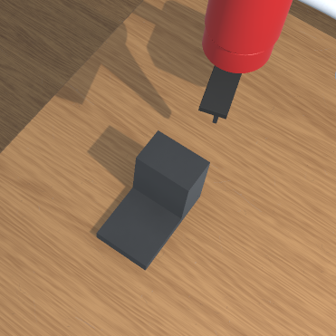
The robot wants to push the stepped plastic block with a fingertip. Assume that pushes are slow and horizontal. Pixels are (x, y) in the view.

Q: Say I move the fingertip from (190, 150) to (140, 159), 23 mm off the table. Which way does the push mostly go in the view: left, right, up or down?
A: left

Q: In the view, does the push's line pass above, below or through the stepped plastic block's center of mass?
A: Above it

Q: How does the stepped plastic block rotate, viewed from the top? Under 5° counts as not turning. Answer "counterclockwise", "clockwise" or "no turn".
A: counterclockwise
